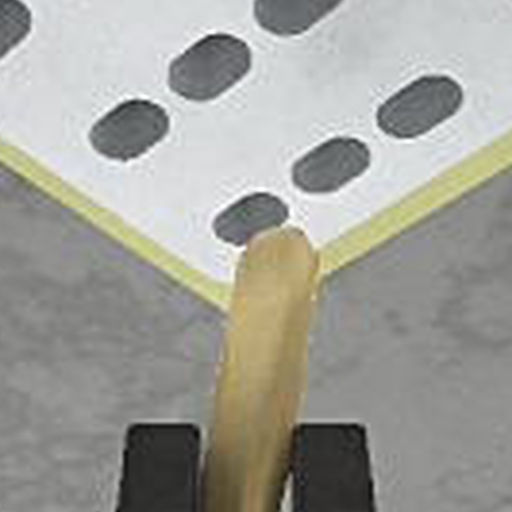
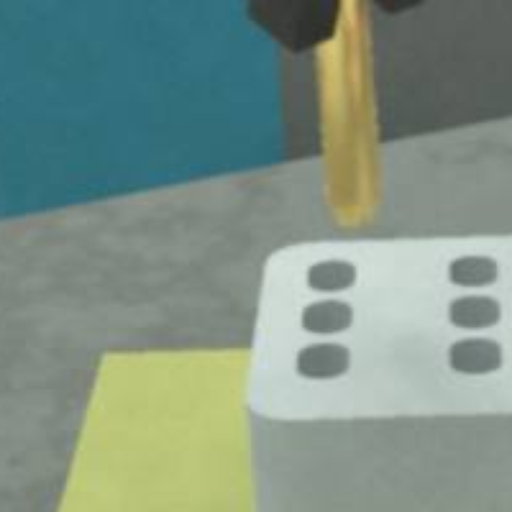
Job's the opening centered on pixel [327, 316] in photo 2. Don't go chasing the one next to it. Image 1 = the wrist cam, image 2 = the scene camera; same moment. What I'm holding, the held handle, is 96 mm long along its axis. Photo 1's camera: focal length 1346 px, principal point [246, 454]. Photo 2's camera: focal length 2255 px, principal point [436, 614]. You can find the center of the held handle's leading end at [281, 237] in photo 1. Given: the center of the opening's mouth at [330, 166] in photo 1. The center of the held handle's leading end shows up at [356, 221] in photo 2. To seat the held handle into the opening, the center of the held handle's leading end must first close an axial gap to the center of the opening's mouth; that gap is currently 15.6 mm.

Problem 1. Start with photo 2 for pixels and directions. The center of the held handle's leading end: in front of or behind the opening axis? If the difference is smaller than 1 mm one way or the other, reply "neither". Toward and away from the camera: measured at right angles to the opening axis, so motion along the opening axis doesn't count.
behind
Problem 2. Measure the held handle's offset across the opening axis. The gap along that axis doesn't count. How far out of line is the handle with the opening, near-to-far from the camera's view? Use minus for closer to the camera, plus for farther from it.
+3.9 mm
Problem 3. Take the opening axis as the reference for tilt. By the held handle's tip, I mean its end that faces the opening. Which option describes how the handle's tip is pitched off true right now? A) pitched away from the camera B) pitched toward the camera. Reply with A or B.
B
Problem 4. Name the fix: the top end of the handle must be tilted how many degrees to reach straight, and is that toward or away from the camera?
10 degrees toward the camera
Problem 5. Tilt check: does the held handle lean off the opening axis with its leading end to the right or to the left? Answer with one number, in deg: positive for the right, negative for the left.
1
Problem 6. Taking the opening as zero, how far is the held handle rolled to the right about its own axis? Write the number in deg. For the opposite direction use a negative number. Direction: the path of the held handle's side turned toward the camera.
-15
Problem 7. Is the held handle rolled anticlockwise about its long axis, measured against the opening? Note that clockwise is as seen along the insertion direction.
no
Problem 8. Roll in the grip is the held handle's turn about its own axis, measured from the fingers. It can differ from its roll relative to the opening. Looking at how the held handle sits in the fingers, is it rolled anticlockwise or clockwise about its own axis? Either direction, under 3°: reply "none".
anticlockwise
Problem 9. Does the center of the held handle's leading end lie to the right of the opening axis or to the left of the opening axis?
right
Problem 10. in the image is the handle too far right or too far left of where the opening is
too far right
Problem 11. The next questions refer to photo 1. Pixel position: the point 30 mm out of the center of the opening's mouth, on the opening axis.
[330, 321]
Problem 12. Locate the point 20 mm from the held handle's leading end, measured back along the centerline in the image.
[263, 357]
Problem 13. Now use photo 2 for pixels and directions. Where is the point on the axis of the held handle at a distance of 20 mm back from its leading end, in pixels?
[347, 103]
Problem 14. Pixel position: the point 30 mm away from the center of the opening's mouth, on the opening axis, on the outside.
[316, 151]
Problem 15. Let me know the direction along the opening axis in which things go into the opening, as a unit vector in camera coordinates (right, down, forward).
[0.04, 0.84, 0.54]
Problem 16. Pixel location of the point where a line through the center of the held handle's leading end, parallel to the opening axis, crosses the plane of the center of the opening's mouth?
[361, 305]
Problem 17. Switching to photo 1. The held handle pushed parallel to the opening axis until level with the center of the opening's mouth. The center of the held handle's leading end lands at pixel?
[283, 159]
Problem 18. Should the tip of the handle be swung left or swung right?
It should be swung left.
